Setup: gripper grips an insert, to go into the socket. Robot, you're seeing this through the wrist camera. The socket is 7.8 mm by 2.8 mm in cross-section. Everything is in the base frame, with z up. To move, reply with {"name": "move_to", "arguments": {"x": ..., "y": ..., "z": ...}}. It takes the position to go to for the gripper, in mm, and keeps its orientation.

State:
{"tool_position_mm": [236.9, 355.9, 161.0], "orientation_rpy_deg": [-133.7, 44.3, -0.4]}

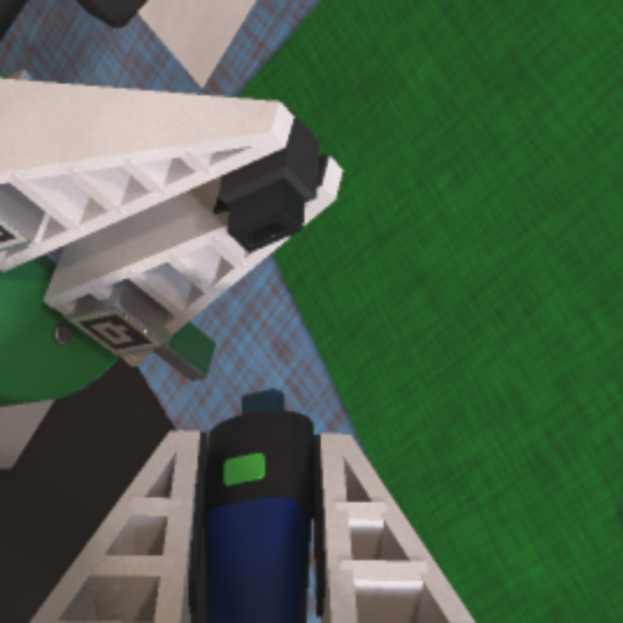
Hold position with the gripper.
{"name": "move_to", "arguments": {"x": 236.9, "y": 355.9, "z": 161.0}}
